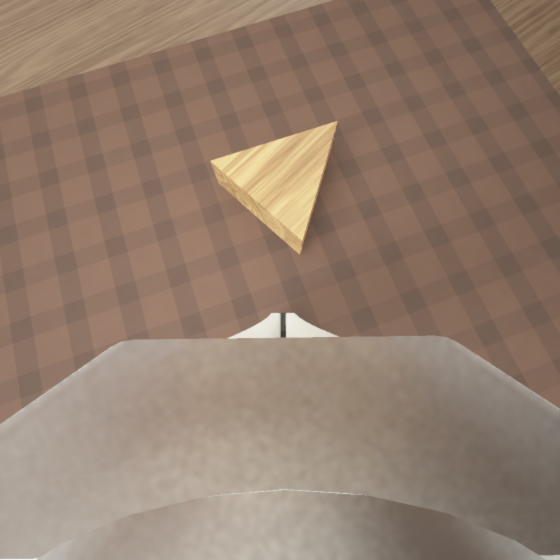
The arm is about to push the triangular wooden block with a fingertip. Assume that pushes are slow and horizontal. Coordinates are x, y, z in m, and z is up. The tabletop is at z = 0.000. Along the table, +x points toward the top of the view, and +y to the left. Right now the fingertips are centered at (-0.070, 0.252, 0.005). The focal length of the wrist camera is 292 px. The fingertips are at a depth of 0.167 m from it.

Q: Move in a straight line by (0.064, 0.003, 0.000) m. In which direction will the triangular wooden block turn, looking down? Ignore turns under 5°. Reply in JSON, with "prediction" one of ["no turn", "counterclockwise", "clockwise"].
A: {"prediction": "counterclockwise"}
